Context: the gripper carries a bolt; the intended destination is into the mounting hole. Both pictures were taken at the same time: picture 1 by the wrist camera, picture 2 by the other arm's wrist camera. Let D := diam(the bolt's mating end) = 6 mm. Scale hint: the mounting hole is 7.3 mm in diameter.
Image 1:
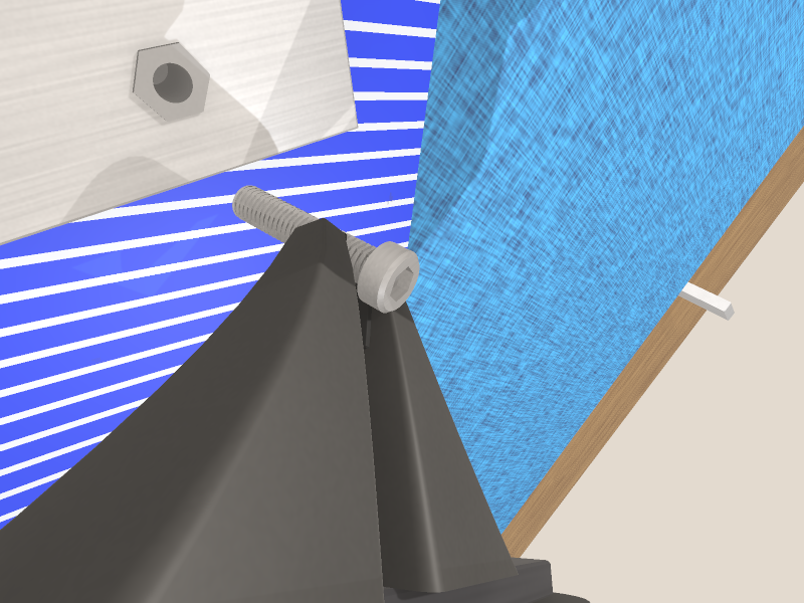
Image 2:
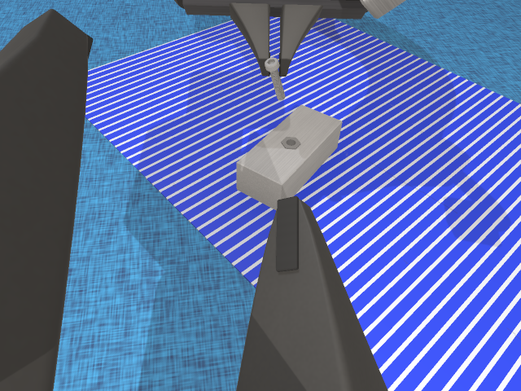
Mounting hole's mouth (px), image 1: [173, 83]
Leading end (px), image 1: [246, 201]
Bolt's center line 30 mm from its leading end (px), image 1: [390, 278]
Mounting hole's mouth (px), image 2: [290, 142]
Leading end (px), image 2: [281, 97]
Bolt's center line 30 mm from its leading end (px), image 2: [271, 64]
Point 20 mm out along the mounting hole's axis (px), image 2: [293, 120]
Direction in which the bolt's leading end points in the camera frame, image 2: [0.24, 0.55, 0.80]
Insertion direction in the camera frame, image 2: [-0.03, 0.70, 0.71]
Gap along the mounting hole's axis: 33.7 mm
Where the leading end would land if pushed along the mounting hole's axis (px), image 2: [278, 135]
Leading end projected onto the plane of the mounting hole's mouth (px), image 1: [188, 145]
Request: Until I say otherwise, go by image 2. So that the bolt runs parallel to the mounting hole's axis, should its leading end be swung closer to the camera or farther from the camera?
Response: Closer
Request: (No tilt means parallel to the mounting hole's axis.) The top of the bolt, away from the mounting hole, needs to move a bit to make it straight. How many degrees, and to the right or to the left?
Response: 15° to the right
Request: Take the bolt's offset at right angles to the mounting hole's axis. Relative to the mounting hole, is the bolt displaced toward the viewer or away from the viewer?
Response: Away from the viewer
